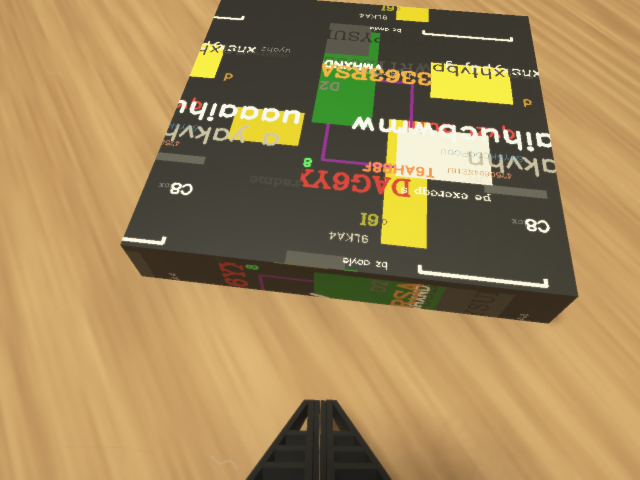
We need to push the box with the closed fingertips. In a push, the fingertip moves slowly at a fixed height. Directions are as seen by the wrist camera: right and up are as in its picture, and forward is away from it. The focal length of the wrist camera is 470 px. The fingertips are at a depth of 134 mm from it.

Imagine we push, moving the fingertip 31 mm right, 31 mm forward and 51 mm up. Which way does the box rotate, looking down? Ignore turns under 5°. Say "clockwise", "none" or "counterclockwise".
counterclockwise
